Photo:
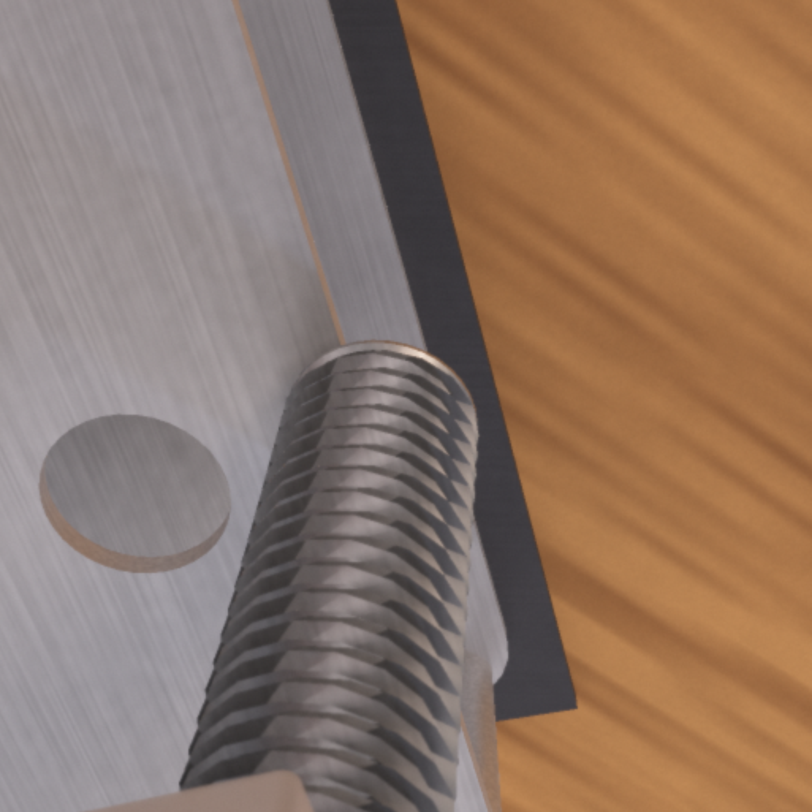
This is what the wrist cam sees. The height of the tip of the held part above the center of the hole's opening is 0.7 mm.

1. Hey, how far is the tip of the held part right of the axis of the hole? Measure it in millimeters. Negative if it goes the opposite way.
19.0

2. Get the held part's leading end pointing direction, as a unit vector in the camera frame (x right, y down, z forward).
[0.16, -0.52, 0.84]

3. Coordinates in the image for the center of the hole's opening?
(134, 496)

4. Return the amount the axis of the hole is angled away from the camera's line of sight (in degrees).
36.8 degrees

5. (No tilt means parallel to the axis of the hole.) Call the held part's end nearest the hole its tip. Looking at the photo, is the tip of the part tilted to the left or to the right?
To the right.

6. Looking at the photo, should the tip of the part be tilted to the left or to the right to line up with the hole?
To the left.

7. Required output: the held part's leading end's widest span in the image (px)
180 px

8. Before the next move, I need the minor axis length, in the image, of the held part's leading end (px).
150 px

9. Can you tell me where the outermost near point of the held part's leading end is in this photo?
(398, 344)

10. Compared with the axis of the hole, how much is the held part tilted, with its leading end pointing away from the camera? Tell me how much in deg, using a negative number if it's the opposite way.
-1.6

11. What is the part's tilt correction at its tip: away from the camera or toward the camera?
The tip needs 1.6° away from the camera.

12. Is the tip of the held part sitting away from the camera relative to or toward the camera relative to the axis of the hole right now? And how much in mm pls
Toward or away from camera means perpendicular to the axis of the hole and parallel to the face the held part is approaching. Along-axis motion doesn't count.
toward, 12.3 mm

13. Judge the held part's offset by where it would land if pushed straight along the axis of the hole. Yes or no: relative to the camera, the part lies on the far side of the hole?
No

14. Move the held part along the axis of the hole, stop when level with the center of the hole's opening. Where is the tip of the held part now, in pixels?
(381, 415)

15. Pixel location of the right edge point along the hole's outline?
(230, 513)

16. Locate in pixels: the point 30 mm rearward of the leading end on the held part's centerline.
(337, 680)

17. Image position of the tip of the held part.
(381, 420)
